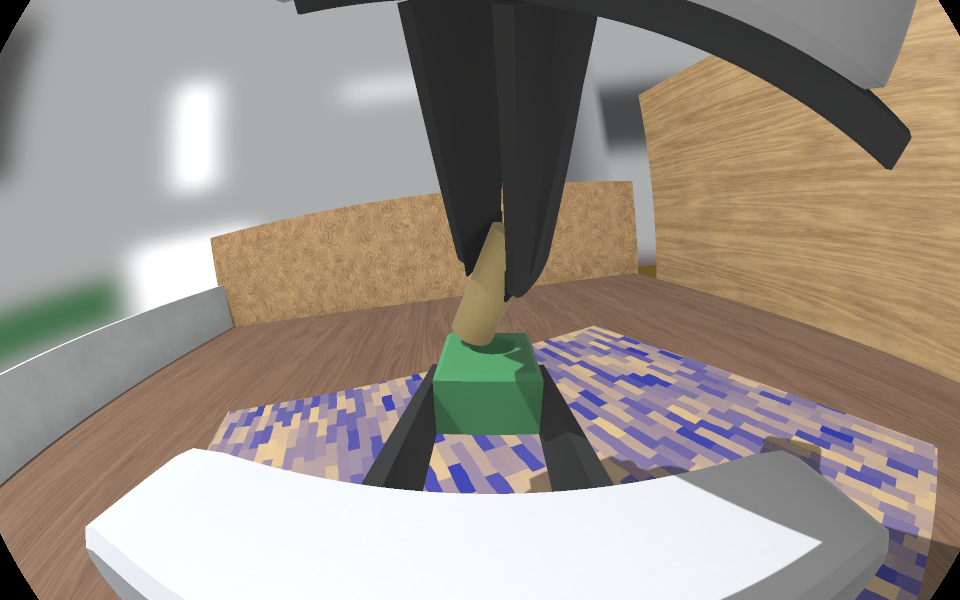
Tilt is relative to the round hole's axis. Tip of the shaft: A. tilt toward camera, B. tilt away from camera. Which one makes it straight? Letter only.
A

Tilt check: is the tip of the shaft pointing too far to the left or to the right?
left

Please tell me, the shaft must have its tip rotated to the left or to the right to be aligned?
To the right.

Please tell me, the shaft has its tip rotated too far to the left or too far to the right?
Too far to the left.

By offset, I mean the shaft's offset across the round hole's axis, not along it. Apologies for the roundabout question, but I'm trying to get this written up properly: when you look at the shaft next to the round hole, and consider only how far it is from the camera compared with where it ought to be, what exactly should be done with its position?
Move it closer to the camera

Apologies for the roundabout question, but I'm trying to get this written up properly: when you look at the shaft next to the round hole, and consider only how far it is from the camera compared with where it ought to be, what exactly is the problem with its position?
It's too far from the camera

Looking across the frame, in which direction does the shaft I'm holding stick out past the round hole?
To the left.

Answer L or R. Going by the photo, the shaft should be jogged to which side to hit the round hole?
R
